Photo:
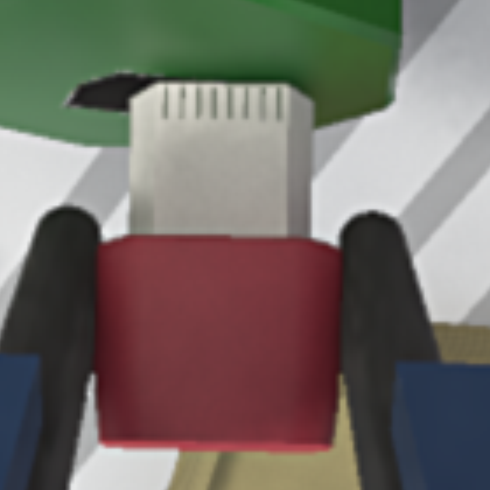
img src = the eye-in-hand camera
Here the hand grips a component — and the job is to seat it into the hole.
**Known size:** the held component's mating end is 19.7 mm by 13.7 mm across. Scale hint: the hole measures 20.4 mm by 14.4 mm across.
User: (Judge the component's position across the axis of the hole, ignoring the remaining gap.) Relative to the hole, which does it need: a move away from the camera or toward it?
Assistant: away
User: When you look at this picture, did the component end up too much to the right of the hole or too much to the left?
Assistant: right
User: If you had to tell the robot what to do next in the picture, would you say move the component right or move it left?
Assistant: I'd say move it left.
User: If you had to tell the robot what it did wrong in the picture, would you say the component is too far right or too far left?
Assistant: I'd say it's too far right.
